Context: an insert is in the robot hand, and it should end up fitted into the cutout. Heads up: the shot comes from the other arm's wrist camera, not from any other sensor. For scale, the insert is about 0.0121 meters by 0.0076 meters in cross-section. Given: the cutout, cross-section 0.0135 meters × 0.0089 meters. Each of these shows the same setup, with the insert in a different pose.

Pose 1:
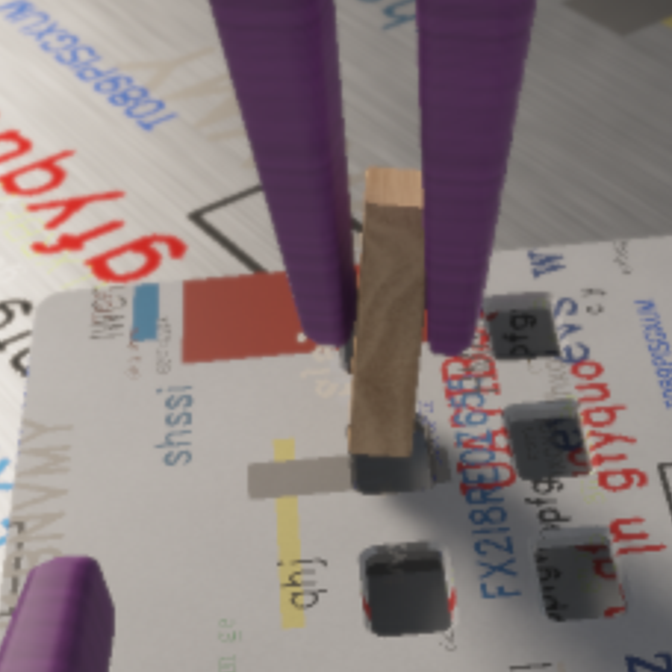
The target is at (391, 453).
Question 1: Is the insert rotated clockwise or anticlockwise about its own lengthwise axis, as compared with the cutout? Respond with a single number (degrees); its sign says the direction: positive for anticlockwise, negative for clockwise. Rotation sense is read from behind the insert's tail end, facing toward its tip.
-4
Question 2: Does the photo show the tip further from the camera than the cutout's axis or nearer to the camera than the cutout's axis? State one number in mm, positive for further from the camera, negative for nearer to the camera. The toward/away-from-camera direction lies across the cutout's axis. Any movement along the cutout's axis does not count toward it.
2.0
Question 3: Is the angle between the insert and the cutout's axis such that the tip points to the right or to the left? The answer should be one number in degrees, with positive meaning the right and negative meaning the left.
-8
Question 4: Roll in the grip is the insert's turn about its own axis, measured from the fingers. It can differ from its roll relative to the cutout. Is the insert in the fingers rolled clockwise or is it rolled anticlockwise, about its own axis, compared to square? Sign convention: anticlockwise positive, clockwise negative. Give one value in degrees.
12

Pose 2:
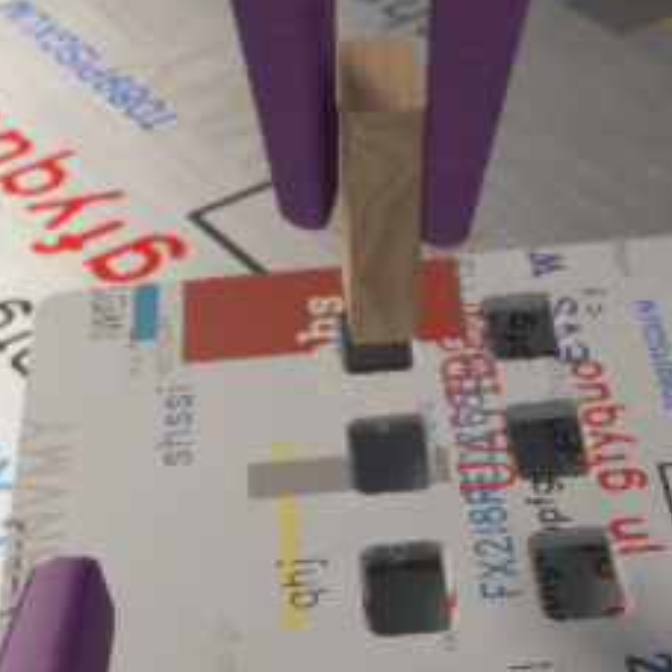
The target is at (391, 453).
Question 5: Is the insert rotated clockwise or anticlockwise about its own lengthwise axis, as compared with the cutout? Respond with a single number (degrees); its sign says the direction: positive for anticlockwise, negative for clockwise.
2
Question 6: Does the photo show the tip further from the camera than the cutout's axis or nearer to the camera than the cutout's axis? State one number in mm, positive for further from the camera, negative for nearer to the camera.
2.9
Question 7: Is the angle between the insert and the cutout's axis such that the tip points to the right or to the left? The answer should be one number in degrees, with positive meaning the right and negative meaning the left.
-3
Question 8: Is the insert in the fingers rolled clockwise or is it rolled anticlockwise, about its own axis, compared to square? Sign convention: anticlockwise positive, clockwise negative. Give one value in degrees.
18

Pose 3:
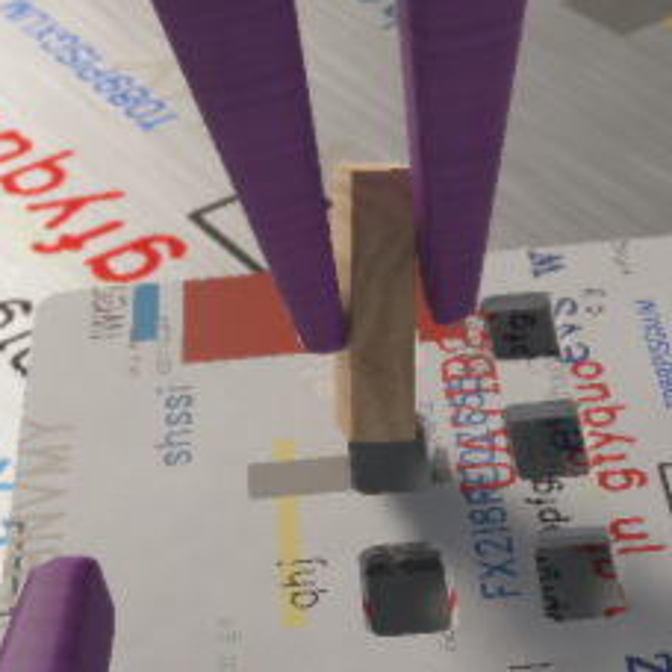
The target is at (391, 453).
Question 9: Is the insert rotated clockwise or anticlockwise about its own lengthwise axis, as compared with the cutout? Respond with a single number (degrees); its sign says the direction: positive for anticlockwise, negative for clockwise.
9
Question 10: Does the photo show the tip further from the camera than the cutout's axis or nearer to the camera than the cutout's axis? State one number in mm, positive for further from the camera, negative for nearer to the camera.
-1.1
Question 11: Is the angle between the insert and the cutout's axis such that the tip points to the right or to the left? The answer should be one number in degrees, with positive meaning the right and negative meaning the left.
-4
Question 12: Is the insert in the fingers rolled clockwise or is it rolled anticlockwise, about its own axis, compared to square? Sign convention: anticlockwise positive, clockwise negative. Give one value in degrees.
5

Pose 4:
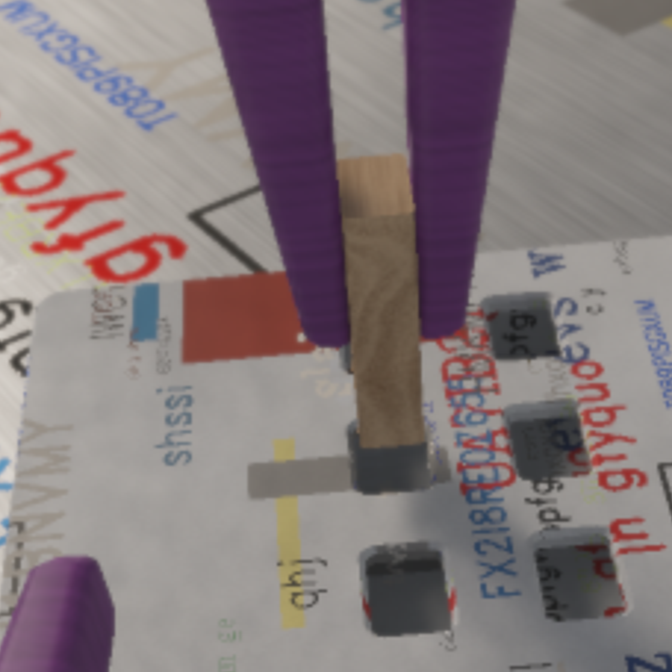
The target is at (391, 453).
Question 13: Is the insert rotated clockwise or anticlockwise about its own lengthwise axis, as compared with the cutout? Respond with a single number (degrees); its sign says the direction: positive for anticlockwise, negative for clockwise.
0
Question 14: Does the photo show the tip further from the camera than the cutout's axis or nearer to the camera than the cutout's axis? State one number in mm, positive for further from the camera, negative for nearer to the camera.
0.0
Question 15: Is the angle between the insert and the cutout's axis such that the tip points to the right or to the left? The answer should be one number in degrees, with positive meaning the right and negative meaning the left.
0
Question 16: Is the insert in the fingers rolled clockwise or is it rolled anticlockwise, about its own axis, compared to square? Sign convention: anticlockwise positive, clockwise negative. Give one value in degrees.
0

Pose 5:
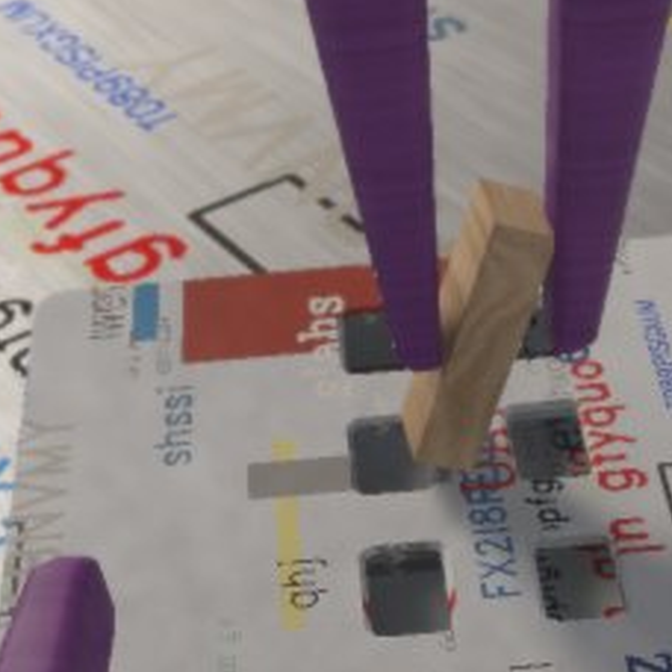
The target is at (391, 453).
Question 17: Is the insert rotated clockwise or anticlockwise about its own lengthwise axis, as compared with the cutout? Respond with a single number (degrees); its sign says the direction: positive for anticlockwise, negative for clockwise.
3
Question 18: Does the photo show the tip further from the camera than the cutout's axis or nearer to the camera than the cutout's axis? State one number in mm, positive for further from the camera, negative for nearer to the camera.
-0.6
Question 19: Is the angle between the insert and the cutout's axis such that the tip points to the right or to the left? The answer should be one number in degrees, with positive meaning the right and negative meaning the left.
-19
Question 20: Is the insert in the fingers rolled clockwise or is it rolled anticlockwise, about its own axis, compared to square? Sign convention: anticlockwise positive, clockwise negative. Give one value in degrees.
1

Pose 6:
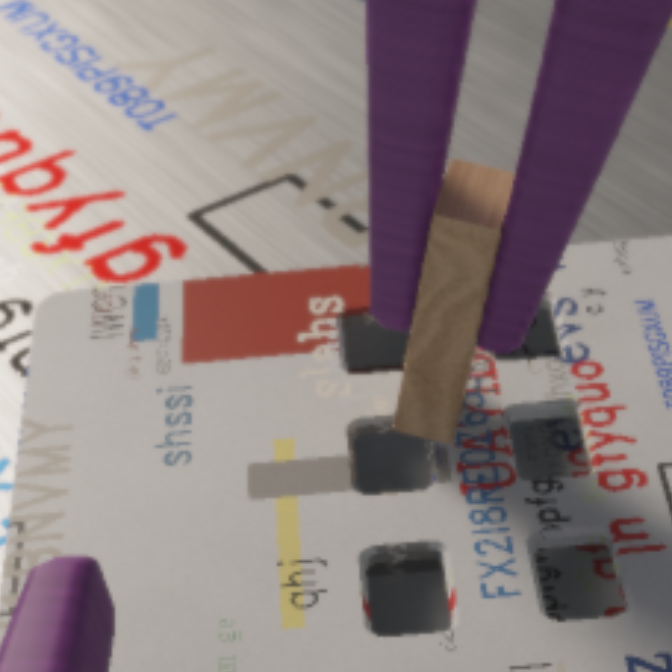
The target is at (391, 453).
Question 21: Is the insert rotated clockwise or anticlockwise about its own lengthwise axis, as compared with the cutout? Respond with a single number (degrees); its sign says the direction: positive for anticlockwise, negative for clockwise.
-15
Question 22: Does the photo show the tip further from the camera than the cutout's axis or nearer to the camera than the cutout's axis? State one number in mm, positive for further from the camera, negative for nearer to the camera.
7.3
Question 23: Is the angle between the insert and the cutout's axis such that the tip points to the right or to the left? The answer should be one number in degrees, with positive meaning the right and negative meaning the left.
-11
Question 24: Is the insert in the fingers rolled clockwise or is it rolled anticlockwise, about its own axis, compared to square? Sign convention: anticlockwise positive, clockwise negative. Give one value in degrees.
-1

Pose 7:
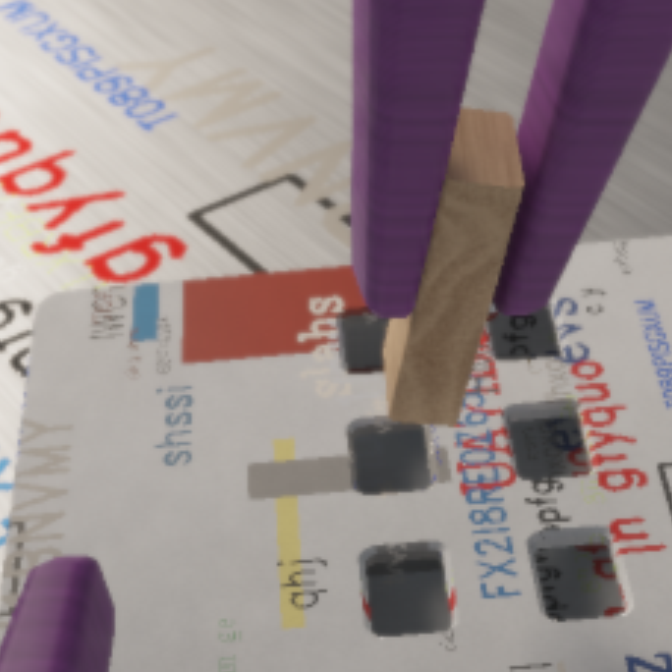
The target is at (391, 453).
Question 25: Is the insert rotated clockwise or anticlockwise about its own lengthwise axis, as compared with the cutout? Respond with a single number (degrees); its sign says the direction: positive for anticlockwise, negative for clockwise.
-1
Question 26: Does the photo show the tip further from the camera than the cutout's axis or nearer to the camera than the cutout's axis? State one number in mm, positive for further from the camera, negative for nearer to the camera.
-11.6
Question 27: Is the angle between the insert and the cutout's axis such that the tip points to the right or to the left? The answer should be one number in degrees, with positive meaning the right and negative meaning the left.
-13
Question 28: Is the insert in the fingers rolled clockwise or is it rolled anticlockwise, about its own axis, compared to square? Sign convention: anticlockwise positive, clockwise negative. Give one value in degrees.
-11

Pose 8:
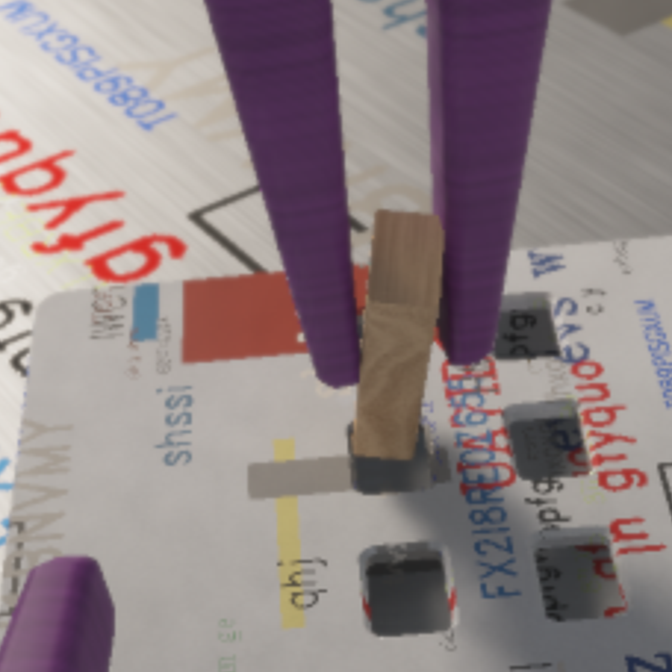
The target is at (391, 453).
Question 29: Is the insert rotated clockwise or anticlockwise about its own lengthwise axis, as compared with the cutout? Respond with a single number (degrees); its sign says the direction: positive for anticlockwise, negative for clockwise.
-8
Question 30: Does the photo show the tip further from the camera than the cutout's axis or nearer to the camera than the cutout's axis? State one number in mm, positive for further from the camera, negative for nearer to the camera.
4.2
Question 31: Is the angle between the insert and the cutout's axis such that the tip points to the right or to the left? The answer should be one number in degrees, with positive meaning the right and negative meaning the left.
-6
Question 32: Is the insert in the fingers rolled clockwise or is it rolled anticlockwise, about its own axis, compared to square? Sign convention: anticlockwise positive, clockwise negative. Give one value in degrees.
-16
